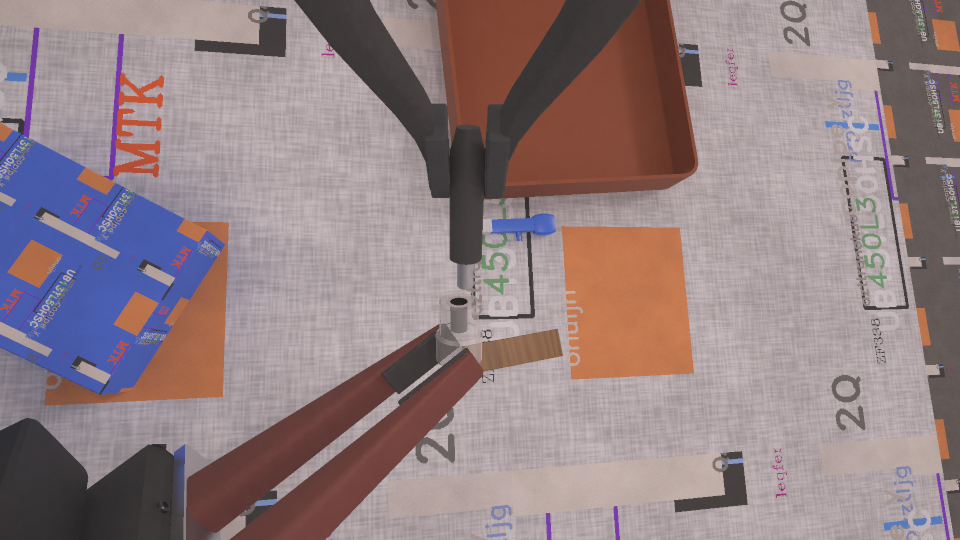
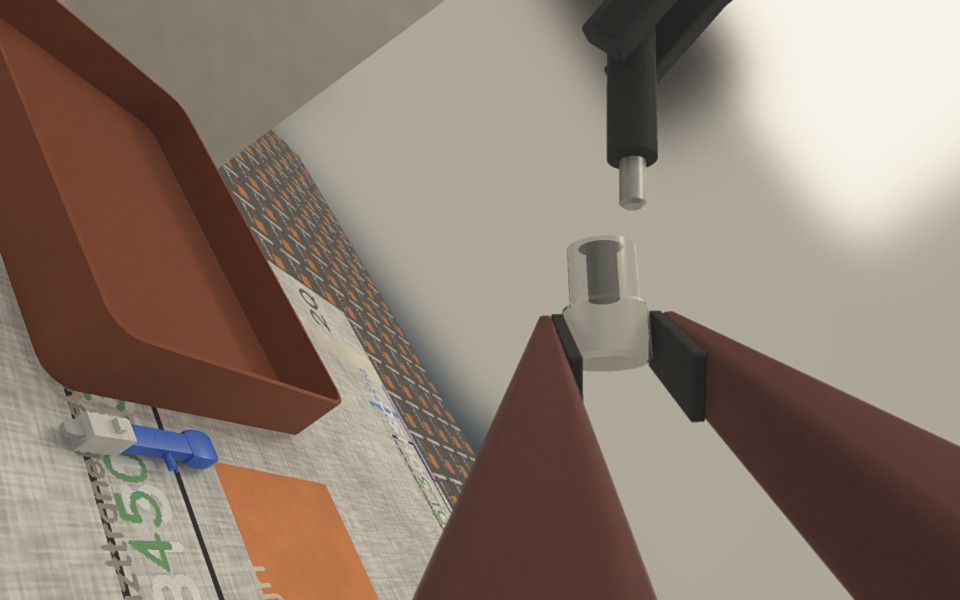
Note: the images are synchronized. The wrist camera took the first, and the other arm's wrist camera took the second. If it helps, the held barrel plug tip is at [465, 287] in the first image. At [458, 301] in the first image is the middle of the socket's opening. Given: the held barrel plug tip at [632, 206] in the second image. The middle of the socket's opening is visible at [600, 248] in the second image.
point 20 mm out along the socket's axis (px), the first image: [458, 248]
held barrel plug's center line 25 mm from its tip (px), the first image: [466, 217]
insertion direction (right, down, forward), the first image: [-0.01, 0.92, 0.40]
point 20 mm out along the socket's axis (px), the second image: [594, 160]
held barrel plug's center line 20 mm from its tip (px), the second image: [631, 120]
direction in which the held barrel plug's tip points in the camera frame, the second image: [-0.06, 0.96, -0.28]
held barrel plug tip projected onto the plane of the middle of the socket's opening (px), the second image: [636, 246]
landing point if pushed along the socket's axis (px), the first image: [465, 310]
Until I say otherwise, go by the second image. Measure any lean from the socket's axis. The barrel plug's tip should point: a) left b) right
b
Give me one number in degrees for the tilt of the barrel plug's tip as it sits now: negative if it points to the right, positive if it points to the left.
+4°
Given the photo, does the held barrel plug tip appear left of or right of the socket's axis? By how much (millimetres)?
7 mm right
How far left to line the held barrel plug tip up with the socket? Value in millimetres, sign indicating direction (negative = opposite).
+7
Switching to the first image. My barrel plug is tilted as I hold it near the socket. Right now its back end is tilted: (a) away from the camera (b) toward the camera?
b
